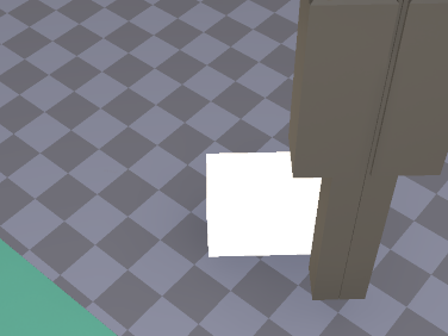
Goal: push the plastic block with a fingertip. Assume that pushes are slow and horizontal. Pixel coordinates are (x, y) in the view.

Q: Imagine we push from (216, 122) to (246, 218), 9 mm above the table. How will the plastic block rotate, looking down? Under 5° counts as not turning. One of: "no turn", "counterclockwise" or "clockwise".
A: counterclockwise
